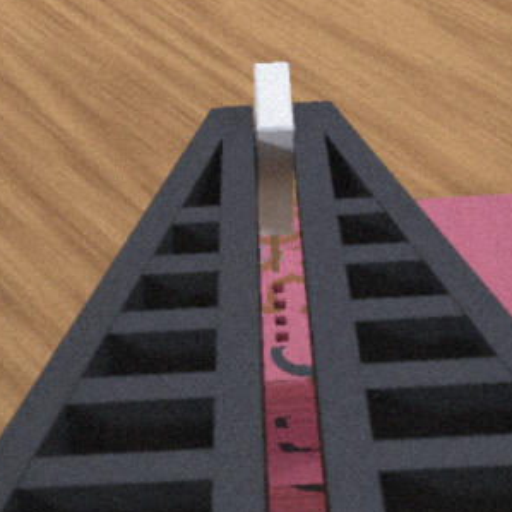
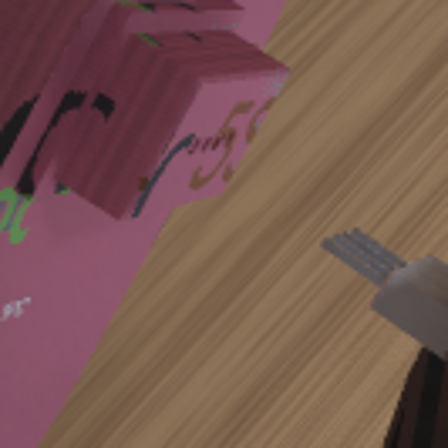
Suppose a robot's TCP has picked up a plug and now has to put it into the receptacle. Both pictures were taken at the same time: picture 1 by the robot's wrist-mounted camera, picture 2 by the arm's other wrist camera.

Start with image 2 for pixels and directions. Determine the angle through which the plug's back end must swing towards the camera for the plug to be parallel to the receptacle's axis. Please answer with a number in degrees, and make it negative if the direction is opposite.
0
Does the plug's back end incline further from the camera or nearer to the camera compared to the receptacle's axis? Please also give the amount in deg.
0°
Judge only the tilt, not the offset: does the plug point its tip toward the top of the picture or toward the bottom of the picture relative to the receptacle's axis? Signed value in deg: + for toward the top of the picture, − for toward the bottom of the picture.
2
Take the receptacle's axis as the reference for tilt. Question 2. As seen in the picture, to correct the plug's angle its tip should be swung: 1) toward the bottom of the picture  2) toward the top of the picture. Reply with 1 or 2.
1
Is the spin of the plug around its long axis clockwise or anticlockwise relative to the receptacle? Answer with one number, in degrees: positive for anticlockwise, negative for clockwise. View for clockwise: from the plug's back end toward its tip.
-1
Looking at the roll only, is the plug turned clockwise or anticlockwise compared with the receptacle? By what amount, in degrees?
1° clockwise
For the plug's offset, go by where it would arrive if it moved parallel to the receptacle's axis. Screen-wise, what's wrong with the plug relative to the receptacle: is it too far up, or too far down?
It's too far down on the screen.
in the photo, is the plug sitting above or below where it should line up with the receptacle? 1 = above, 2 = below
2
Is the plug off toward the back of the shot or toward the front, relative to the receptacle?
Toward the front
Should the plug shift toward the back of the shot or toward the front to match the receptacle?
Toward the back
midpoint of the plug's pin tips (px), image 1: (273, 244)
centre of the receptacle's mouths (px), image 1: (280, 312)
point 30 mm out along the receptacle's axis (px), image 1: (269, 100)
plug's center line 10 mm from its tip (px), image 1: (273, 171)
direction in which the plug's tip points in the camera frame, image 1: [0.03, 0.87, 0.50]
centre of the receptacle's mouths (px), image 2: (212, 143)
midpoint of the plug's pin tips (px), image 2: (338, 235)
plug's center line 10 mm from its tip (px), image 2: (439, 306)
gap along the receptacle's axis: 14.2 mm
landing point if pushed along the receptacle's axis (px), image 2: (194, 143)
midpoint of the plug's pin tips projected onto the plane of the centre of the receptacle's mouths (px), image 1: (278, 340)
